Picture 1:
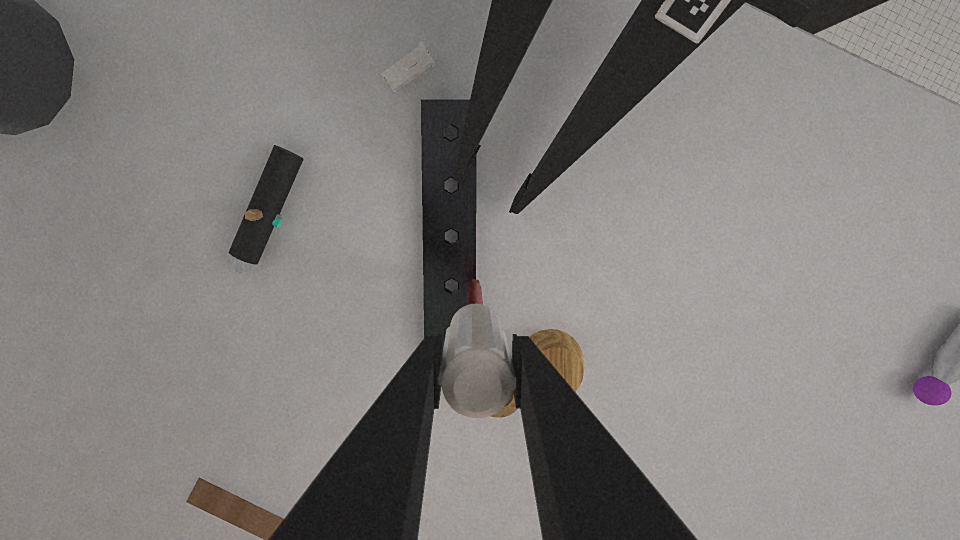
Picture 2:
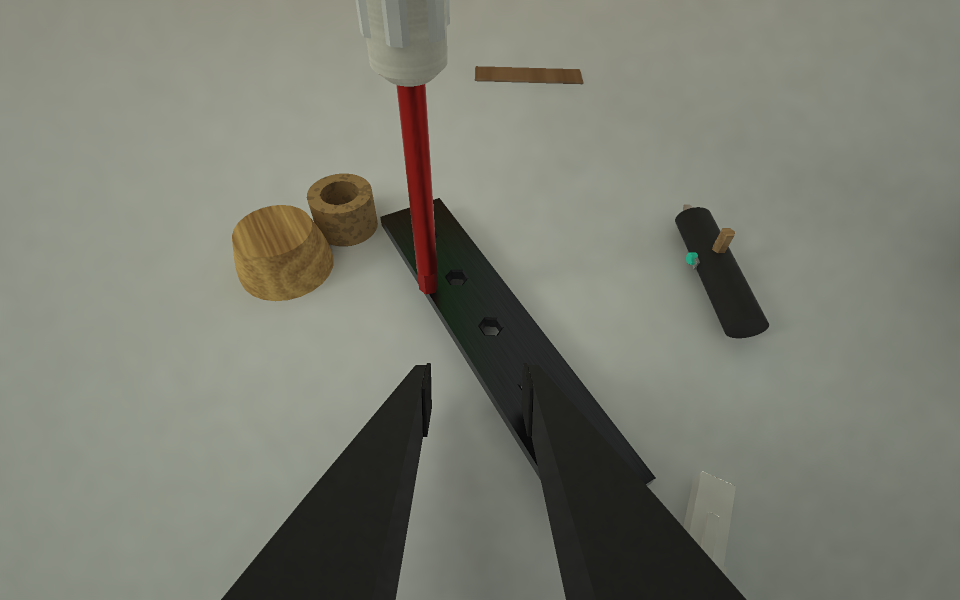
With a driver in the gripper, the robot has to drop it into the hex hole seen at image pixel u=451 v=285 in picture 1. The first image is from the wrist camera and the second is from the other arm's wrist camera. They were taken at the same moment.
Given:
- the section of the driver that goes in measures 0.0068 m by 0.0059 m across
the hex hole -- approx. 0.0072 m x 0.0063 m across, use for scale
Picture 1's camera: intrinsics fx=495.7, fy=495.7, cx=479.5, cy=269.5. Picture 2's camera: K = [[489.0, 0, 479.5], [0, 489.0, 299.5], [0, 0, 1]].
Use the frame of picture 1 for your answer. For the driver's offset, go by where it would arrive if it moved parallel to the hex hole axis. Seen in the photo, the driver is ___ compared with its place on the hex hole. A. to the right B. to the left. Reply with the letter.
A

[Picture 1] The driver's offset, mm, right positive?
11.3 mm

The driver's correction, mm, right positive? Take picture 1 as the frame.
-11.3 mm

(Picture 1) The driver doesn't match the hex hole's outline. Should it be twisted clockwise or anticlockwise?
clockwise
